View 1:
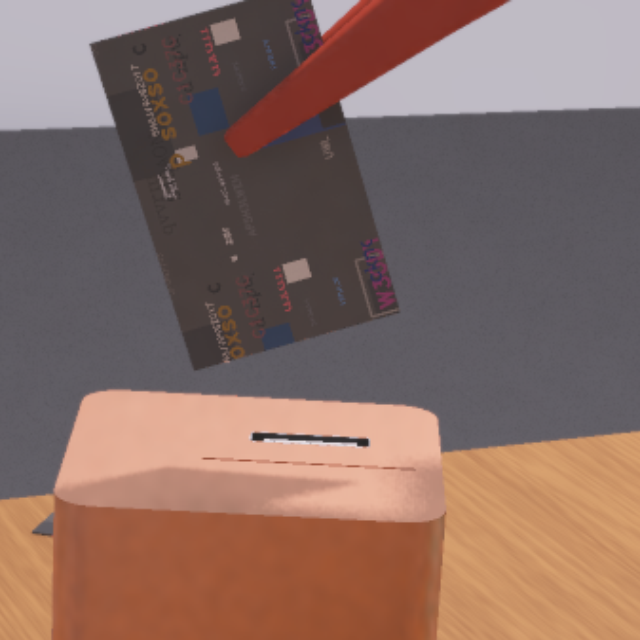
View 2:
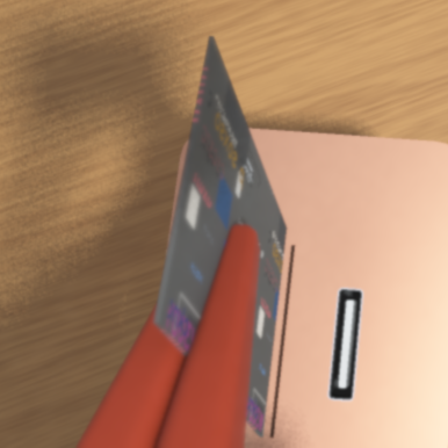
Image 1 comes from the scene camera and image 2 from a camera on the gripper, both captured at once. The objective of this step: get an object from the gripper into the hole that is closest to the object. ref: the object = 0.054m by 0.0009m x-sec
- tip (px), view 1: (297, 341)
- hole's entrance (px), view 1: (309, 463)
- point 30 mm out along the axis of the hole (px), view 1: (315, 352)
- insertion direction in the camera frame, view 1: [-0.08, 0.94, 0.34]
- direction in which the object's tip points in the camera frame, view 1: [0.25, 0.90, 0.36]
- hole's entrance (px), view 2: (282, 338)
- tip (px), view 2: (274, 325)
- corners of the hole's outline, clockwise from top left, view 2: (290, 248), (294, 248), (274, 433), (270, 433)
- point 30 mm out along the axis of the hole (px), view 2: (260, 343)
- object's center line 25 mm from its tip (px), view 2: (255, 291)
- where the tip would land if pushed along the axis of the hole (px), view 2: (296, 323)
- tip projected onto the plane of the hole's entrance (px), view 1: (291, 458)

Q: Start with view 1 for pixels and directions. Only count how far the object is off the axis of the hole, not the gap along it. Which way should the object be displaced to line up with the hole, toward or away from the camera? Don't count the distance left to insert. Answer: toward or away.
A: toward

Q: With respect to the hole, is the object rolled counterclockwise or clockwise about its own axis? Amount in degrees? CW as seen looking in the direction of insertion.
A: 4 degrees counterclockwise

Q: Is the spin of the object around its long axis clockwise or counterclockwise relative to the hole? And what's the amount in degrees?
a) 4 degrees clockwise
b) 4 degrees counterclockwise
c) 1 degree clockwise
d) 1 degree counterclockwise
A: b

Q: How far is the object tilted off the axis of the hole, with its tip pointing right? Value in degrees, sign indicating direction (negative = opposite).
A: 19

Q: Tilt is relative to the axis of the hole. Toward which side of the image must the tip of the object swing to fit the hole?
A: Left

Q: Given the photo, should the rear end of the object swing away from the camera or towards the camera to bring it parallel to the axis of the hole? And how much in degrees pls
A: 1 degree away

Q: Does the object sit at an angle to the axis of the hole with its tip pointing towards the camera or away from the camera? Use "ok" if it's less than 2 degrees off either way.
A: ok
